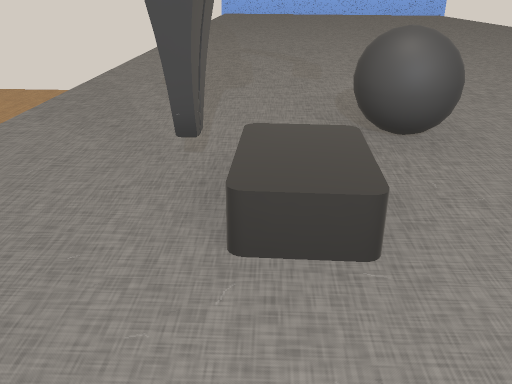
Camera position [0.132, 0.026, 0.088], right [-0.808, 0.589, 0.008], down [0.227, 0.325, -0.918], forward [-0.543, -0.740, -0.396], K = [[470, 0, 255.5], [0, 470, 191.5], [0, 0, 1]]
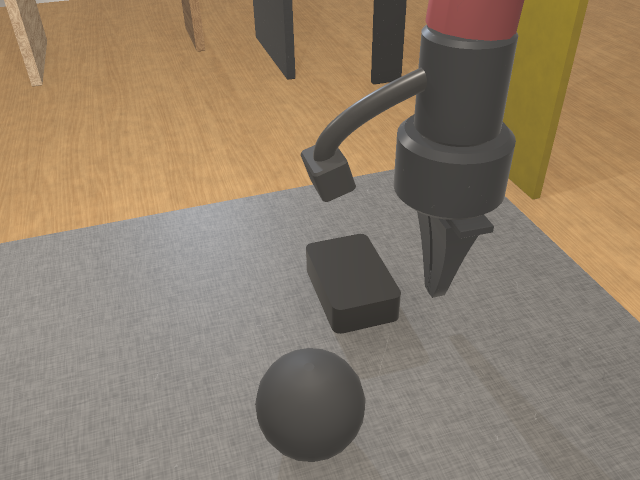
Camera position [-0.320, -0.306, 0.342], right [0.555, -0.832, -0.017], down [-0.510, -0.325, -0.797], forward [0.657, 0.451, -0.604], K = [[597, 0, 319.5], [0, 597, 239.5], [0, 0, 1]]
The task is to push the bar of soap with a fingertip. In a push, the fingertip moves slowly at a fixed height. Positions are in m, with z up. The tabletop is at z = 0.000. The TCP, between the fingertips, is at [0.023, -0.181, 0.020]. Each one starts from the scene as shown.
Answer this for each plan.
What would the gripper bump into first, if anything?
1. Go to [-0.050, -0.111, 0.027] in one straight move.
The bar of soap
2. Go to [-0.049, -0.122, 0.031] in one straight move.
The bar of soap
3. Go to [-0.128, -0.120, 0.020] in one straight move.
The bar of soap
